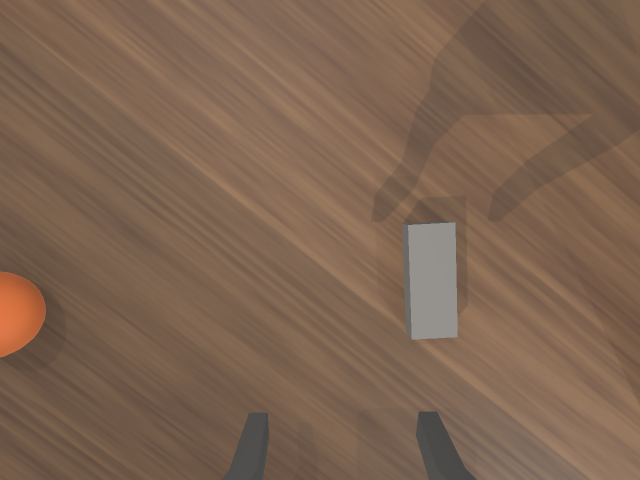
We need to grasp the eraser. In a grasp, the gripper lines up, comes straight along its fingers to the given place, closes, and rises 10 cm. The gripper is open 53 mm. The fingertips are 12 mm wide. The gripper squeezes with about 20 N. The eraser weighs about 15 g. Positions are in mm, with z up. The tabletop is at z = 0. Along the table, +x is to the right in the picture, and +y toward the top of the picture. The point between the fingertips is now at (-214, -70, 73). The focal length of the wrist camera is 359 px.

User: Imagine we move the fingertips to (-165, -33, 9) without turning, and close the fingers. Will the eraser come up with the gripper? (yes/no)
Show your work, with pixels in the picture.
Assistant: Open fingertips: (378, 283) and (479, 282)
Their height above the table: 9 mm
Way in: clear.
The fingers overlap it by 6 mm from their tips.
Width at the pads: 23 mm
Once gripped, the pads press on it head-on.
Weight: about 15 g
Center of mass: (429, 279)
The pads can hold that.
Answer: yes

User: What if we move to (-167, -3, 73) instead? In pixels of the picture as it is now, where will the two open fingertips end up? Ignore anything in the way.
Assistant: (403, 237) and (559, 236)

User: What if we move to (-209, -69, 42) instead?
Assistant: (288, 381) and (408, 380)
